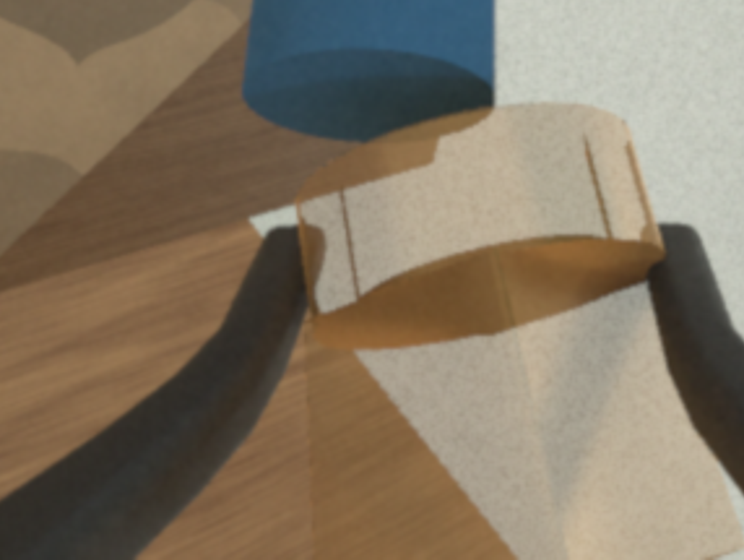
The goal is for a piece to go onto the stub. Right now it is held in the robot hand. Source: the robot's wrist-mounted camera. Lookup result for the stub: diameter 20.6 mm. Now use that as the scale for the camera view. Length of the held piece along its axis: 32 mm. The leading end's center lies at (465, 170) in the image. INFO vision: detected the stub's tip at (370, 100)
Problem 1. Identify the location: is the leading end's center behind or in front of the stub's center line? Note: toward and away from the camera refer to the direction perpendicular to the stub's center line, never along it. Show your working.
Leading end at (465, 170), stub at (370, 100)
Gap along the axis ≈ 4.6 mm
Pushed straight on, it lands at (466, 118)
Its miss has a component of 15.4 px away from the viewer
Scale that way ≈ 4.39 px/mm
Offset = 15.4 / 4.39 = 3.5 mm
Answer: Behind
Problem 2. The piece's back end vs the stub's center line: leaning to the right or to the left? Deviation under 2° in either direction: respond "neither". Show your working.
Leading end at (465, 170)
20 mm back along its center line: (518, 423)
If it were straight, that would be at (461, 430)
The difference has a component of 56.9 px to the right
At about 13.35 px/mm, that's 56.9 / 13.35 = 4.3 mm
Its back end leans asin(4.3 / 20) = 12° that way, so its leading end points to the left
Answer: Right
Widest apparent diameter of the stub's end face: 254 px
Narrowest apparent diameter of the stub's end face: 94 px
